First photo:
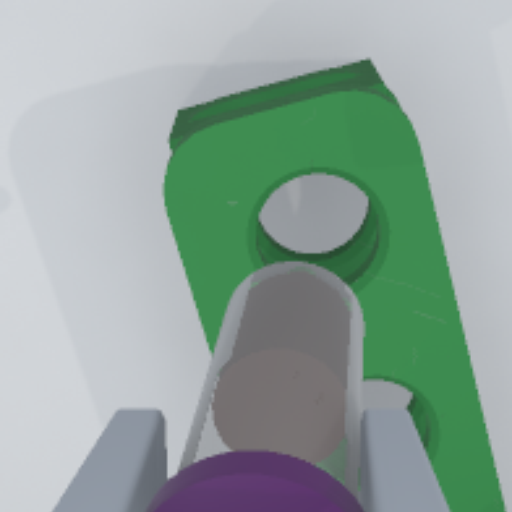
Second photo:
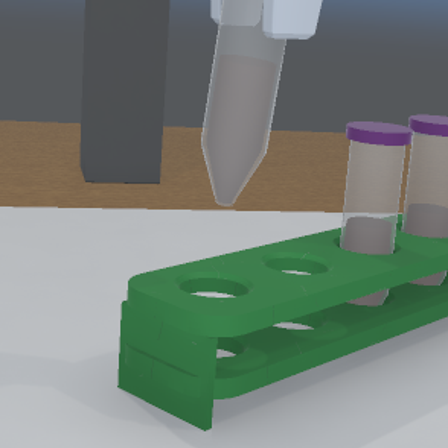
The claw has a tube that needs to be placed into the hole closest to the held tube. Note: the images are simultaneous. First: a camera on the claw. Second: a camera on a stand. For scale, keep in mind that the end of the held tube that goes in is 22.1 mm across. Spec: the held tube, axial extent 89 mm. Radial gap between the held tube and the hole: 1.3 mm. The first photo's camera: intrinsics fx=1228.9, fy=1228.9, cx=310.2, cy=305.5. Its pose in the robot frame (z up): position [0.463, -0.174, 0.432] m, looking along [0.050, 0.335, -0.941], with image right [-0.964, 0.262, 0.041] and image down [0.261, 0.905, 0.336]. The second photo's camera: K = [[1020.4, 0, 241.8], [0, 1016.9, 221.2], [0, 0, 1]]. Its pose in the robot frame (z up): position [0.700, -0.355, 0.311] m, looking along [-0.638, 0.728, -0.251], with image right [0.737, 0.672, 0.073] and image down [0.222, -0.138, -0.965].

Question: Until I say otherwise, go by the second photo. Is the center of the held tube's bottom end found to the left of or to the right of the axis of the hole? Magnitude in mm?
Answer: Right, 1.5 mm

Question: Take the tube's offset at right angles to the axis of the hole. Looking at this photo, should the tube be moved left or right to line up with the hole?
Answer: It should be moved left.

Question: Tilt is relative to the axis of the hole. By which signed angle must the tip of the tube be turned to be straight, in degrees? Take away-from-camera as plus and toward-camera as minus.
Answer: -3°

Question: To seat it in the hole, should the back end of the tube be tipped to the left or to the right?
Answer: left

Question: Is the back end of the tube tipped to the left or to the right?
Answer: right

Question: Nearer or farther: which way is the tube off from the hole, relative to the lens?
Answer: Nearer

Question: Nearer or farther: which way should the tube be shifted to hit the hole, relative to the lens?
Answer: Farther
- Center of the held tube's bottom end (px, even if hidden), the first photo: [301, 281]
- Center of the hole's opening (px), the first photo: [318, 237]
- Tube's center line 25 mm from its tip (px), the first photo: [292, 339]
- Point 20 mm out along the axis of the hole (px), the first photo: [323, 268]
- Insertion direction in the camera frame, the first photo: [-0.04, -0.34, 0.94]
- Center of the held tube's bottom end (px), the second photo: [224, 203]
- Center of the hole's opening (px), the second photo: [214, 284]
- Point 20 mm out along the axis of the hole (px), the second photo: [218, 229]
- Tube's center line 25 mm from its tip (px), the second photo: [236, 132]
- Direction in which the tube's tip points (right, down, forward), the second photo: [-0.16, 0.94, 0.30]
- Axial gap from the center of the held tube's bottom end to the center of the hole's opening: 30.2 mm
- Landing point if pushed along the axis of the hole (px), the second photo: [218, 288]
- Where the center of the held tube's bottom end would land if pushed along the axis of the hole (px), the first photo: [296, 232]
